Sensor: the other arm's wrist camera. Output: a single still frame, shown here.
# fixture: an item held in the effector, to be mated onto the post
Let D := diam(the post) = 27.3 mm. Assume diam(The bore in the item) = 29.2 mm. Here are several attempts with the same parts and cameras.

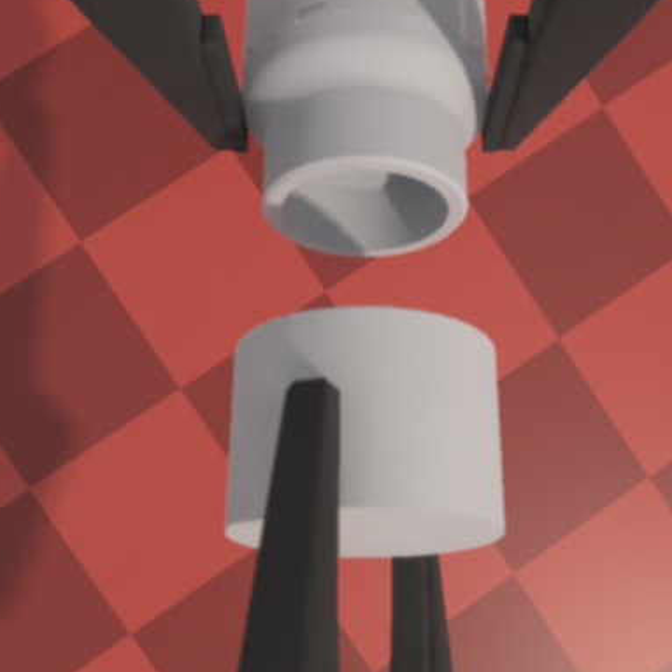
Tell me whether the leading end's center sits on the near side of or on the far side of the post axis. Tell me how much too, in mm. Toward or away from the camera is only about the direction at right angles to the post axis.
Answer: 0.0 mm
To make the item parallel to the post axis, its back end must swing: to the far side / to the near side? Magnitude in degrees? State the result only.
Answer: 0°
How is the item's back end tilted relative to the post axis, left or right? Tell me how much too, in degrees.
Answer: 0°
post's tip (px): (364,213)

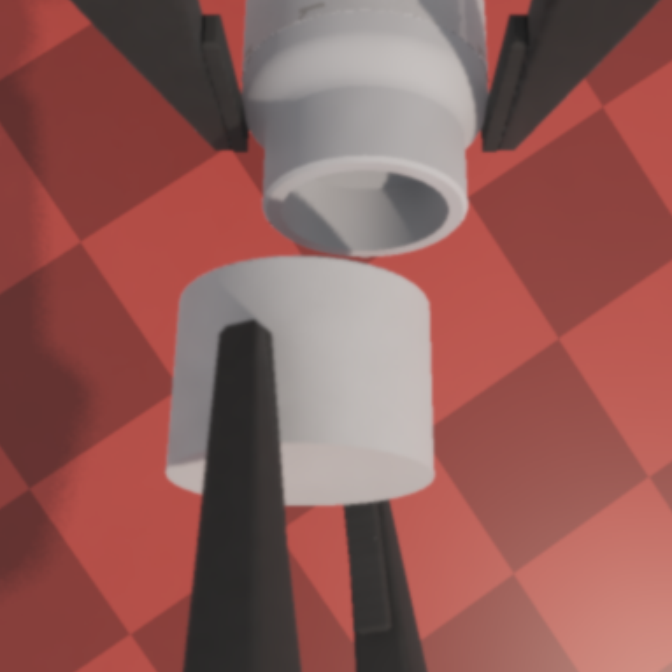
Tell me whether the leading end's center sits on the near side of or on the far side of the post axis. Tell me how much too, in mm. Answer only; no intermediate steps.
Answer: far side, 2.6 mm
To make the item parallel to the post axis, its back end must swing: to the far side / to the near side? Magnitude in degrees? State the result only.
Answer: 0°
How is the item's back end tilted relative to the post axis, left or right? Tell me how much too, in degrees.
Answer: 0°
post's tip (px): (364,213)

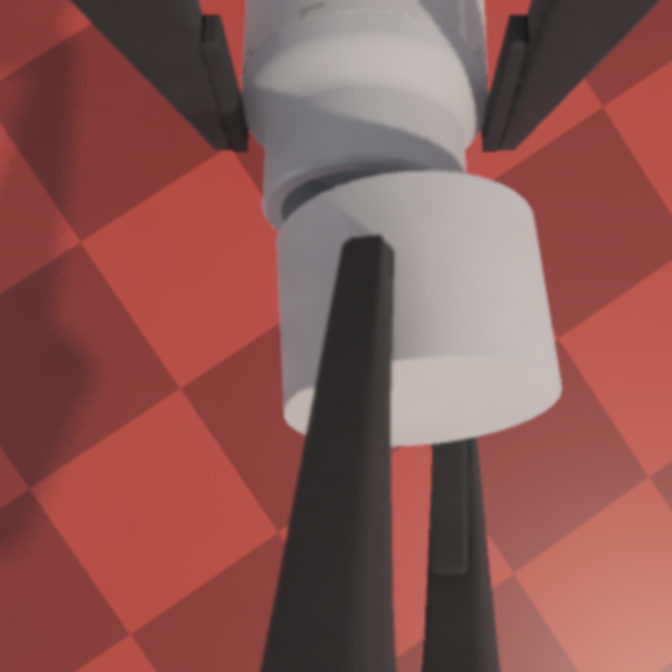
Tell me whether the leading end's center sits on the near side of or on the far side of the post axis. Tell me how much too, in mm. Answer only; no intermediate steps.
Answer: near side, 5.0 mm
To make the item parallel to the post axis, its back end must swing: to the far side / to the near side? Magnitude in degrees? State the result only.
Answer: far side, 1°
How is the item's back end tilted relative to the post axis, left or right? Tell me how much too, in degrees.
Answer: right, 4°
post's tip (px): (364,213)

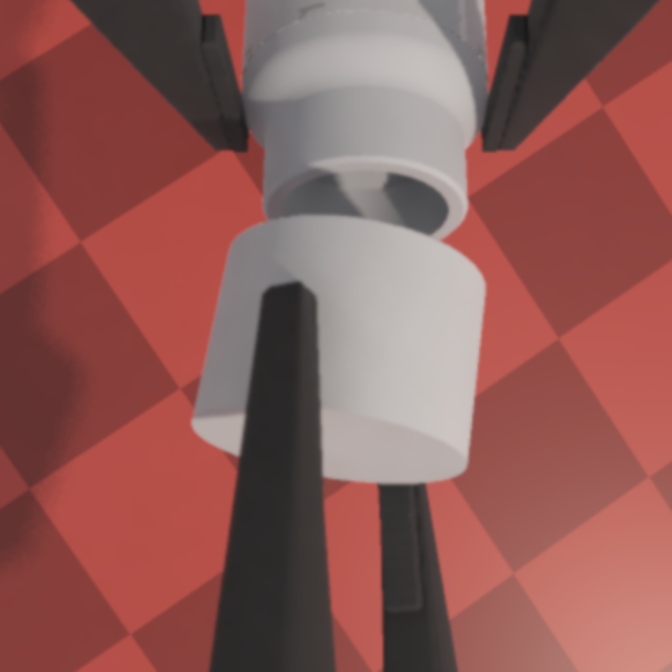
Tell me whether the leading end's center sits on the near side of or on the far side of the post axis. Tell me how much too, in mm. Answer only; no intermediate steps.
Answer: near side, 3.8 mm
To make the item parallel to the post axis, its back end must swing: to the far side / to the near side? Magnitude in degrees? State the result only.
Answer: near side, 1°
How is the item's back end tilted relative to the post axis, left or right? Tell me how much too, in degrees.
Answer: left, 8°
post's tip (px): (364,213)

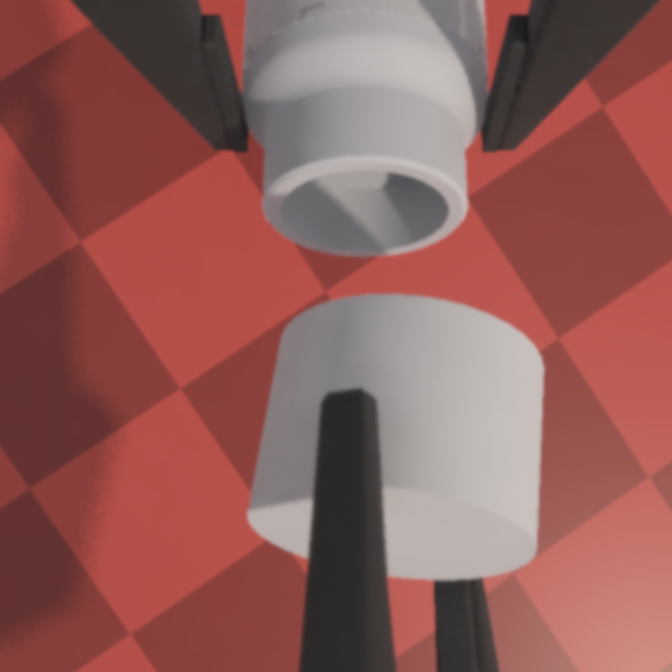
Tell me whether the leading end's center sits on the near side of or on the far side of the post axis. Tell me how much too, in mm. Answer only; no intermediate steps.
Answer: near side, 1.5 mm
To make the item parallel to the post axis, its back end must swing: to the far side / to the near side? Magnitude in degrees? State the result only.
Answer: far side, 7°
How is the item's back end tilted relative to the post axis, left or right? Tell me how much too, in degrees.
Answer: left, 7°
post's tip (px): (364,213)

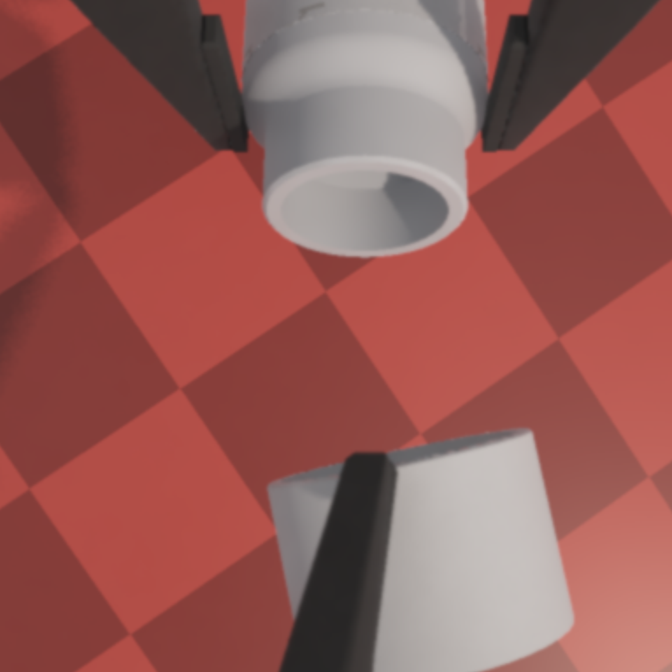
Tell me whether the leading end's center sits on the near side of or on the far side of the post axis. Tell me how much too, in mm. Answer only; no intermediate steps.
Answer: far side, 0.4 mm
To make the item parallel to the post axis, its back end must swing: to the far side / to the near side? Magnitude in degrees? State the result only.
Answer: near side, 17°
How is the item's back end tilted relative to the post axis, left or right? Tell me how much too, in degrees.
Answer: right, 12°
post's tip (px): (364,213)

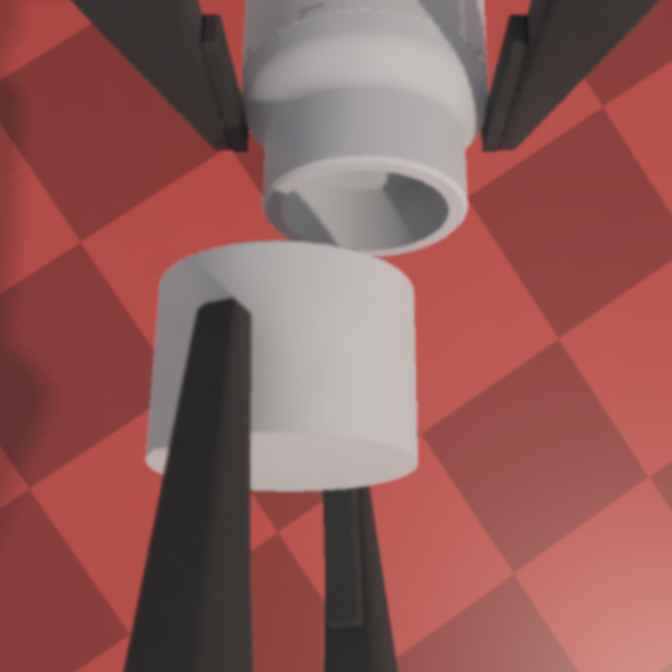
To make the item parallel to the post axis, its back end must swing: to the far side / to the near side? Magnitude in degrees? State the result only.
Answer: near side, 2°
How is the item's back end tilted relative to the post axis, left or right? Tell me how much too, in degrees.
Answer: 0°
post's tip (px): (364,213)

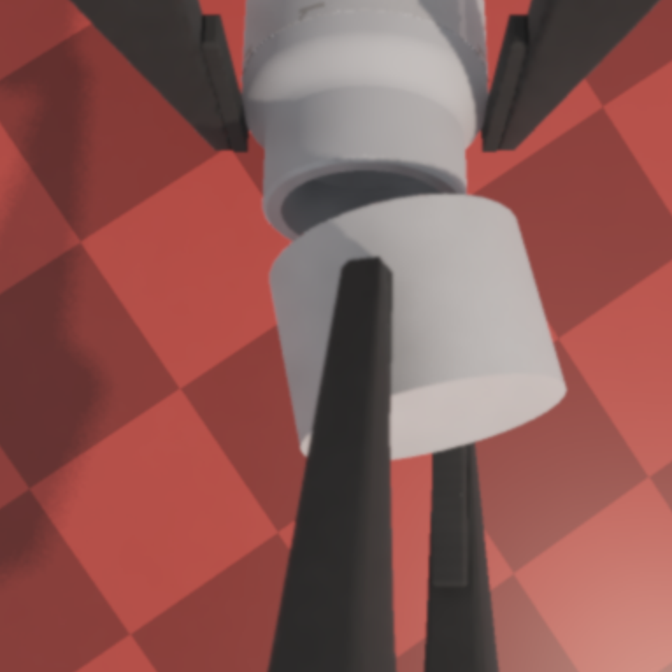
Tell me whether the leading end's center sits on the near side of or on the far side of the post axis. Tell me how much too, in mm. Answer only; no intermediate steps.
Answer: near side, 2.5 mm
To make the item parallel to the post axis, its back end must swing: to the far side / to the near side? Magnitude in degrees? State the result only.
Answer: near side, 2°
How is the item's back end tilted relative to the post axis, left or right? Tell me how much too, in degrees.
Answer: right, 12°
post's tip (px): (364,213)
